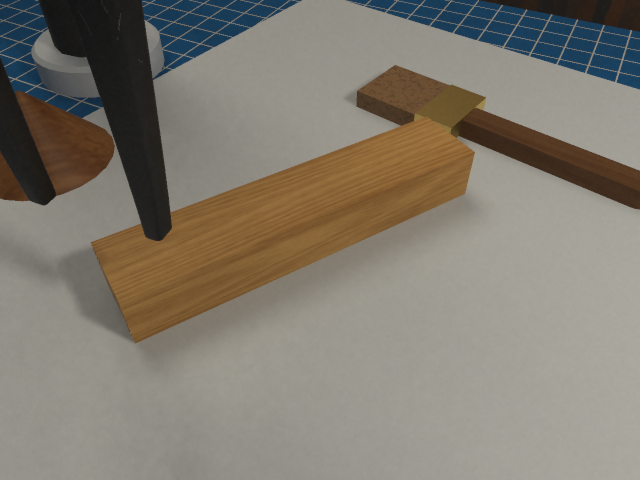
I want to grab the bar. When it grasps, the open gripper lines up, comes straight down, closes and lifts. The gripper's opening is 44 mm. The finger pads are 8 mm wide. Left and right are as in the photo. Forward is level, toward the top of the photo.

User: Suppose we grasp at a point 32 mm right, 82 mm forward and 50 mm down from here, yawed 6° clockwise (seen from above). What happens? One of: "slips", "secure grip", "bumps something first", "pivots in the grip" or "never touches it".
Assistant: bumps something first
